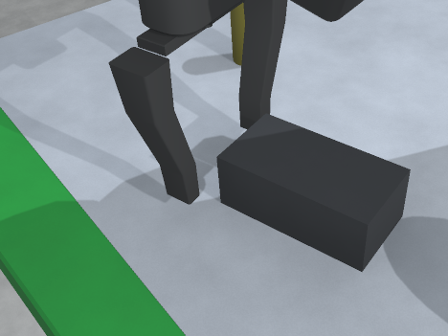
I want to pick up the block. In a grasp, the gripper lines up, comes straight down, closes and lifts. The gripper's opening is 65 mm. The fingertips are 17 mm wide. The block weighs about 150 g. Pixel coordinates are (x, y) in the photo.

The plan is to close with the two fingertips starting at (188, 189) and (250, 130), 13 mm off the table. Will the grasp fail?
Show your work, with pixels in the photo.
Way in: clear.
Between the pads: nothing. They close 5 mm to the side of it.
Answer: Yes
